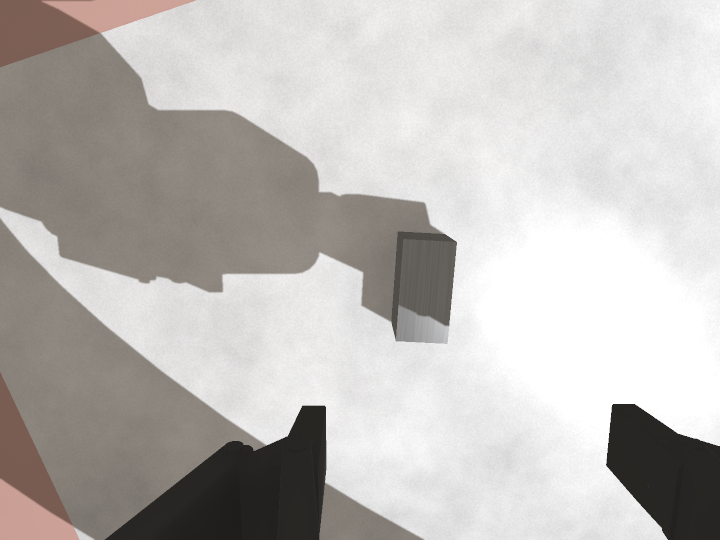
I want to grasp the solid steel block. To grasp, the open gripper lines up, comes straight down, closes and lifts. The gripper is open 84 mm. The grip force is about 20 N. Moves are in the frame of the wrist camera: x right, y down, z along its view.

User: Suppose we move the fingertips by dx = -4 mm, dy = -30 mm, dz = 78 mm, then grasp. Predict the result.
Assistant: It's held firmly, and lifts cleanly.
